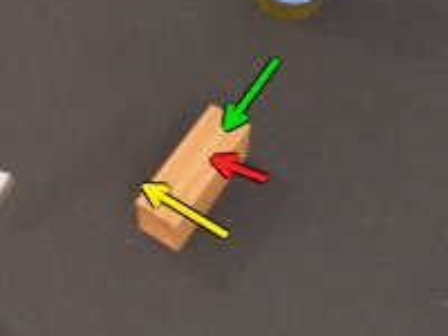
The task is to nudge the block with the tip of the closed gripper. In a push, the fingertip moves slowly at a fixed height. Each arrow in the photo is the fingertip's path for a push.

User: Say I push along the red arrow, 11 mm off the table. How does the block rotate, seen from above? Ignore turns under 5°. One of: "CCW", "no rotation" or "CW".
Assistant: CCW
